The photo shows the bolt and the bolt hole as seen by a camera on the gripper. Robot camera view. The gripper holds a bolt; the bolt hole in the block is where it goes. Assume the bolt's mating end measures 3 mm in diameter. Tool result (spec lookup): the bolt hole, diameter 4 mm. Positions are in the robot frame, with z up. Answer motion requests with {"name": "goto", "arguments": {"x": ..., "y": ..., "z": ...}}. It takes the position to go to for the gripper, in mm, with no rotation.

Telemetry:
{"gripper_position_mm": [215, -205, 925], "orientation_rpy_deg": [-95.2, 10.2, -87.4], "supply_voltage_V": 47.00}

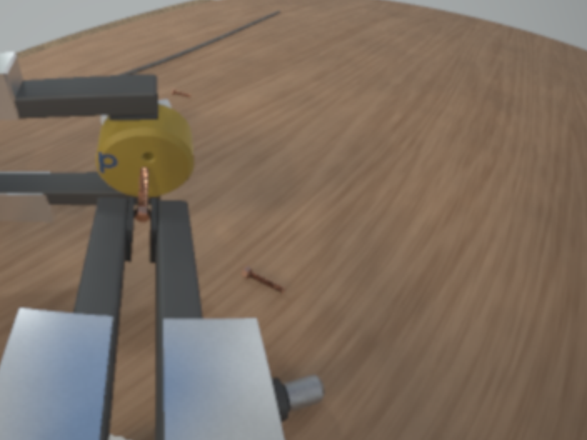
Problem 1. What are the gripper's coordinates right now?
[215, -205, 925]
